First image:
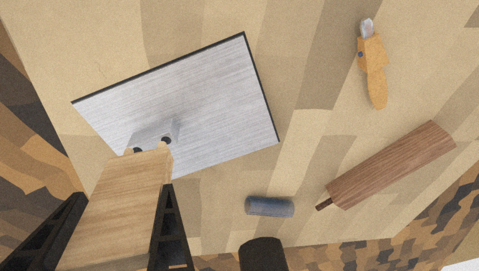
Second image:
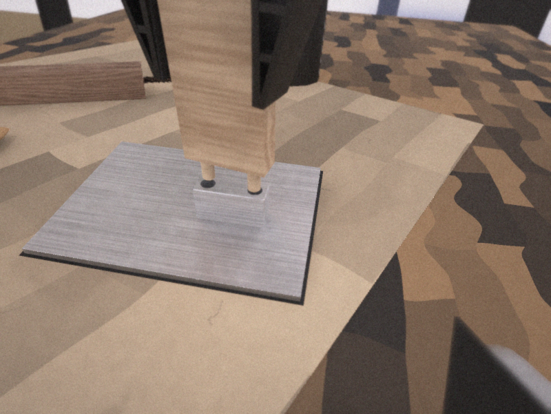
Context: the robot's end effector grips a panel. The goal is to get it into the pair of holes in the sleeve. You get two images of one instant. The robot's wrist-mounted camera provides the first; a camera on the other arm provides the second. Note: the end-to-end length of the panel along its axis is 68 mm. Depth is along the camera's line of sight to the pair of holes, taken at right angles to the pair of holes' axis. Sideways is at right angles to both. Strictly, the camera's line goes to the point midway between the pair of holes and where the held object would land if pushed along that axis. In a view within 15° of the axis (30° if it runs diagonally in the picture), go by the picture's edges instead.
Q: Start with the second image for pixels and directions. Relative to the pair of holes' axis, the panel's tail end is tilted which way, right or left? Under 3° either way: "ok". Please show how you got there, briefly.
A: Leading end at [231, 183]
50 mm back along its center line: [220, 47]
If it were straight, that would be at [223, 48]
The difference has a component of 3.5 px left
At about 3.42 px/mm, that's 3.5 / 3.42 = 1.0 mm
Its tail end leans asin(1.0 / 50) = 1° that way, so its leading end points right
=> ok
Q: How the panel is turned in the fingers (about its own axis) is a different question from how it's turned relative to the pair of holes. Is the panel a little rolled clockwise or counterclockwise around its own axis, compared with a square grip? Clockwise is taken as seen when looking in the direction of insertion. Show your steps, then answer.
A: Across its leading end, its midline runs from [203, 176] to [260, 190]
Square in the fingers, that would run from [206, 174] to [258, 193]
So it's rolled about 8° counterclockwise
=> counterclockwise
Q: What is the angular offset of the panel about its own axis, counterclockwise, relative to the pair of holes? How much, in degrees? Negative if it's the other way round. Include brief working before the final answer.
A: Across its leading end, its midline runs from [203, 176] to [260, 190]
Matched to the pair of holes, that would run from [201, 179] to [261, 187]
So it's rolled about 11° clockwise
=> -11
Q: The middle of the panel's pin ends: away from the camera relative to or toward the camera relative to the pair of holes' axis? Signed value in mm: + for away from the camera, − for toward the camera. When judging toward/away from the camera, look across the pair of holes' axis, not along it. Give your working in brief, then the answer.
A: The second image: leading end at [231, 183], pair of holes at [231, 186]
The first image: leading end at [146, 147], pair of holes at [151, 145]
Let g be the gap along the axis, d the offset away from the second image's camera, and s the offset to the right in the second image
s ≈ 0.1 mm
In the second image it looks 1.3 mm out along the axis: 0.79 g + 0.62 d = 1.3
In the first image it looks -2.7 mm across the axis (right is positive): 0.88 d - 0.47 s = -2.7
Solving: g = 4.0 mm, d = -3.0 mm
=> -3.0
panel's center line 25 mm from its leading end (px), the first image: [136, 178]
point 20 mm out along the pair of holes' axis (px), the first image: [144, 168]
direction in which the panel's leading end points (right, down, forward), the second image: [-0.01, 0.75, 0.66]
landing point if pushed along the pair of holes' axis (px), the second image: [231, 191]
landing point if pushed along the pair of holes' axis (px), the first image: [147, 142]
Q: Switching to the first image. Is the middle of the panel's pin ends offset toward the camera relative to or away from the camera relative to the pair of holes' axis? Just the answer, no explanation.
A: toward
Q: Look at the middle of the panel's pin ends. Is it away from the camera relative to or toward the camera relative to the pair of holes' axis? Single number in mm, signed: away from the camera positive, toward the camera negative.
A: -1.3
